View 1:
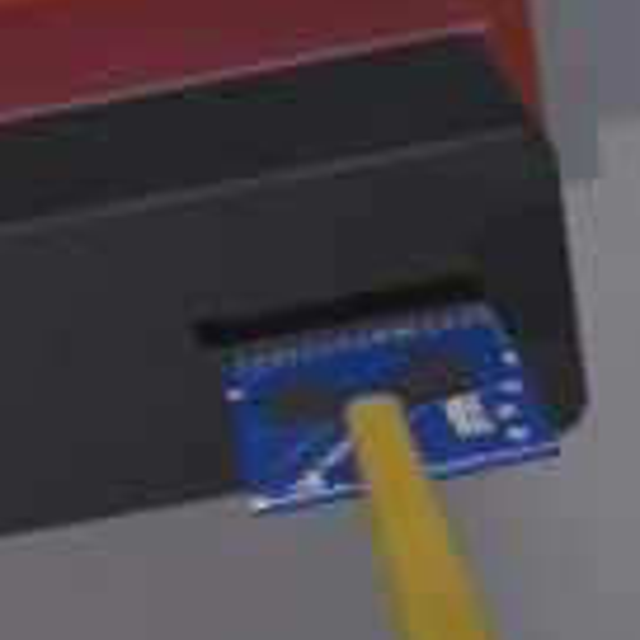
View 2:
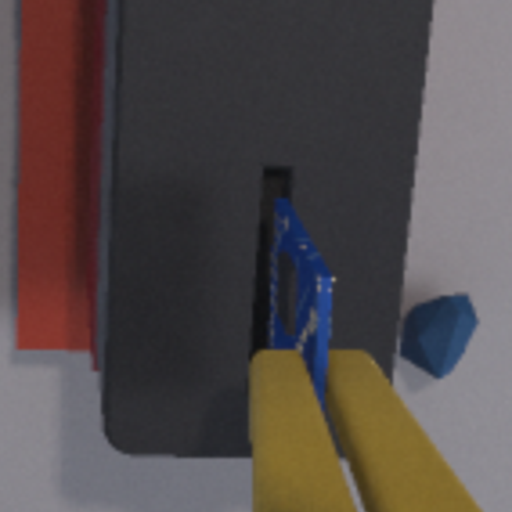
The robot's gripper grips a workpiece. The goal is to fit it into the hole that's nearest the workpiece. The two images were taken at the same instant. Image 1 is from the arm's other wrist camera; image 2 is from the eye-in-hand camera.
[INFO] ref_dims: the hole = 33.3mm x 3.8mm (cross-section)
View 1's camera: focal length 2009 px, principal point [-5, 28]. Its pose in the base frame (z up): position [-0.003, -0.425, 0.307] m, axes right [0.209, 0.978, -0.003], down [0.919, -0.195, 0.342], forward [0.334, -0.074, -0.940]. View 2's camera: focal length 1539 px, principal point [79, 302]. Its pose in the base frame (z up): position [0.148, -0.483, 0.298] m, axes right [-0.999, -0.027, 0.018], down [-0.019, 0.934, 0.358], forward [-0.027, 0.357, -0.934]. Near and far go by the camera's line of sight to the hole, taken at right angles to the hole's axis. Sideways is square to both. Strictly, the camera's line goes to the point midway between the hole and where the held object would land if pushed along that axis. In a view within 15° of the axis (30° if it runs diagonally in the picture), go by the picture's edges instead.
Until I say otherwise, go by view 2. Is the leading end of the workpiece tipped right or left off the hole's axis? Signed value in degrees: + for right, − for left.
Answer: -1

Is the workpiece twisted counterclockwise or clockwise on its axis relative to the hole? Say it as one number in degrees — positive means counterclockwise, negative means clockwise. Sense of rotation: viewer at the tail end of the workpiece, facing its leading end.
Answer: 2
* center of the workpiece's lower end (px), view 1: [356, 339]
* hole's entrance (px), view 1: [337, 314]
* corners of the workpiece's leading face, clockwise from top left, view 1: [221, 361], [489, 304], [491, 316], [224, 373]
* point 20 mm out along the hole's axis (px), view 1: [366, 401]
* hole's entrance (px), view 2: [268, 282]
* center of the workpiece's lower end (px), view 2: [275, 307]
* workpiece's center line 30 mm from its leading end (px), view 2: [317, 398]
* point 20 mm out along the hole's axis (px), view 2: [289, 336]
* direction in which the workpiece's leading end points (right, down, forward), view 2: [-0.05, -0.36, 0.93]
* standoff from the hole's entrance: 6.6 mm
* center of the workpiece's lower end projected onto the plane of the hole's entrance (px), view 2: [269, 290]
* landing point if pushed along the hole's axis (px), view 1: [346, 311]

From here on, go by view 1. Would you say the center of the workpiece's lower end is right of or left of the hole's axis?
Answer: right
